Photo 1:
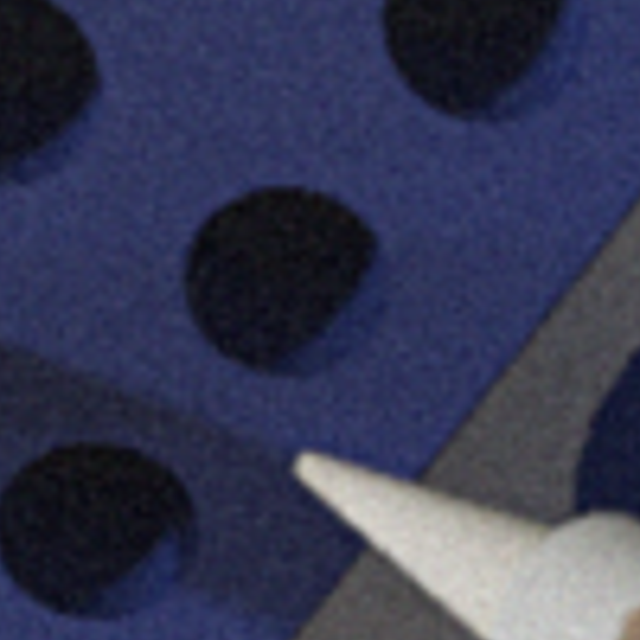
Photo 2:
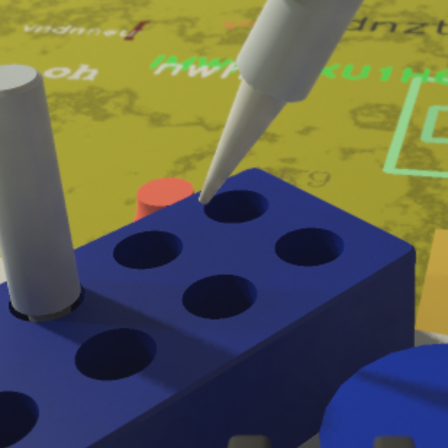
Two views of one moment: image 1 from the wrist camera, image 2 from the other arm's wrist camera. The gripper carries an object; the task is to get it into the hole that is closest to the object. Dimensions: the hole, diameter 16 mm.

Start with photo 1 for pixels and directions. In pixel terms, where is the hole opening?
(287, 283)
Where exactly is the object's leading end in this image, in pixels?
(309, 466)
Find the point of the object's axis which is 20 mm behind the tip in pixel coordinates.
(478, 561)
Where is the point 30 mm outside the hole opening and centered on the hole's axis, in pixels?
(307, 416)
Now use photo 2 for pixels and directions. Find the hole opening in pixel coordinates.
(219, 296)
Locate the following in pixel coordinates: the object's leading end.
(203, 200)
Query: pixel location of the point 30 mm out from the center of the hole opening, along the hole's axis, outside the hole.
(207, 172)
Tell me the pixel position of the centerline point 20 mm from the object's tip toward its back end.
(246, 123)
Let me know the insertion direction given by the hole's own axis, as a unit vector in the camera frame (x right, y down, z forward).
[0.03, 0.88, 0.47]
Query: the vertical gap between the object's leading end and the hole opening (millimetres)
26.5
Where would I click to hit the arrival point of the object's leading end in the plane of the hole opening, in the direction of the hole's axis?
(214, 310)
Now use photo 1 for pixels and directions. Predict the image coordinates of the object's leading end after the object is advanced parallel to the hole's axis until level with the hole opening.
(292, 344)
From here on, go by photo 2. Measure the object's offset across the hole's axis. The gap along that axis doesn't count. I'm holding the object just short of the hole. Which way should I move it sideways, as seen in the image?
Right.
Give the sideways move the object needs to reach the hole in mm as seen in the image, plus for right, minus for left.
+1.4 mm
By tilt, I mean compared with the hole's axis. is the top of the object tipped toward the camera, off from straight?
yes
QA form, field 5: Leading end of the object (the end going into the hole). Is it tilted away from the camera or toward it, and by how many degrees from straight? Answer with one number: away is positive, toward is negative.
10.4°
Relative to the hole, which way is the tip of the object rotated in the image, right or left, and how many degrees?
Left, 28.0 degrees
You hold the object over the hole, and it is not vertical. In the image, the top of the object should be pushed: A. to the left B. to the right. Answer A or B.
A
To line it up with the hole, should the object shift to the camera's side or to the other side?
the other side
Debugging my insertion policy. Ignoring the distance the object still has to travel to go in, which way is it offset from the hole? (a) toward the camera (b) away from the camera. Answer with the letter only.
a
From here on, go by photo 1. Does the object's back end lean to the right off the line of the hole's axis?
Yes
